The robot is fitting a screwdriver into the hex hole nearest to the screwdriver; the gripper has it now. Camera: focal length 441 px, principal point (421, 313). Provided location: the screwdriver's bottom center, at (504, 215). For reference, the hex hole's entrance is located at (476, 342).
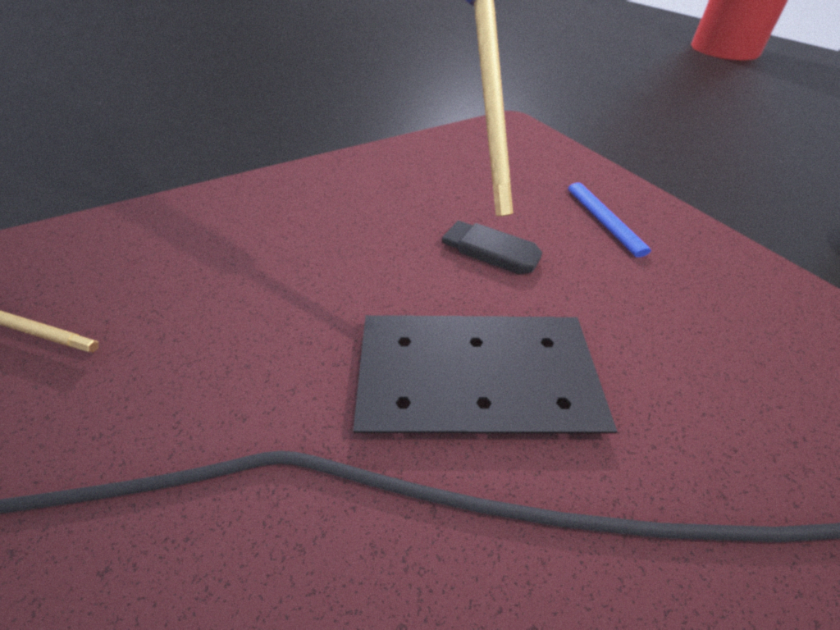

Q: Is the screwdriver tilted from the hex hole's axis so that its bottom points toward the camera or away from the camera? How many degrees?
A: Toward, 27°

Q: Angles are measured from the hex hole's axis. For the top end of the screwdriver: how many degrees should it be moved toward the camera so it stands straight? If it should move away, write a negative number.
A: +27°

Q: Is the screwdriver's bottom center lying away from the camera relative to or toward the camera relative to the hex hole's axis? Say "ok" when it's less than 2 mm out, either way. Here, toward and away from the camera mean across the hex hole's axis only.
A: ok

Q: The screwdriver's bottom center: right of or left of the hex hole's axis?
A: Right

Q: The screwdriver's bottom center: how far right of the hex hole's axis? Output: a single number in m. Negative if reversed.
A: +0.002
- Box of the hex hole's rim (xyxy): [469, 337, 482, 347]
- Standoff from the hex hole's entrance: 0.065 m
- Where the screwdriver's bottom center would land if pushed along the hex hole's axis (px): (480, 342)
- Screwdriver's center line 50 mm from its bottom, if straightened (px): (537, 41)
